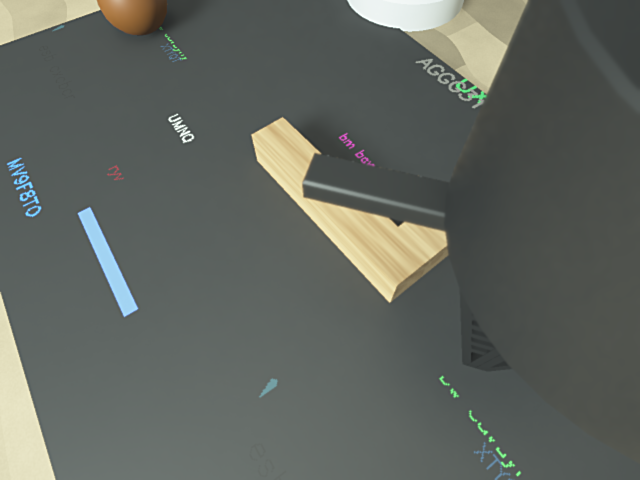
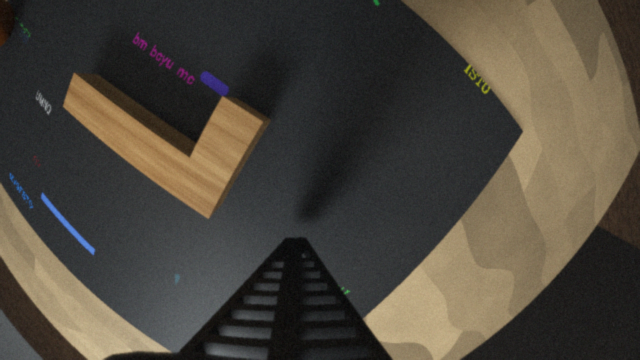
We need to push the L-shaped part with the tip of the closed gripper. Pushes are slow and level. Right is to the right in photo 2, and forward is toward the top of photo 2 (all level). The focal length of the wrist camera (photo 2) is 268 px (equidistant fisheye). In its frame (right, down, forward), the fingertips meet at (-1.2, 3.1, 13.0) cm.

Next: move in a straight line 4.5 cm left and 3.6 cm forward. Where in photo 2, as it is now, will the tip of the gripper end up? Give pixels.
(200, 171)

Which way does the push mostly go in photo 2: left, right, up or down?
left

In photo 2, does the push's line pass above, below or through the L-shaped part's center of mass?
Through it

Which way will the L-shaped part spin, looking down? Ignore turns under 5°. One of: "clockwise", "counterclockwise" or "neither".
neither

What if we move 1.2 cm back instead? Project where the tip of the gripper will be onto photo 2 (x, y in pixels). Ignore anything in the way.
(295, 261)

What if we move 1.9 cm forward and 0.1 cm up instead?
(294, 207)
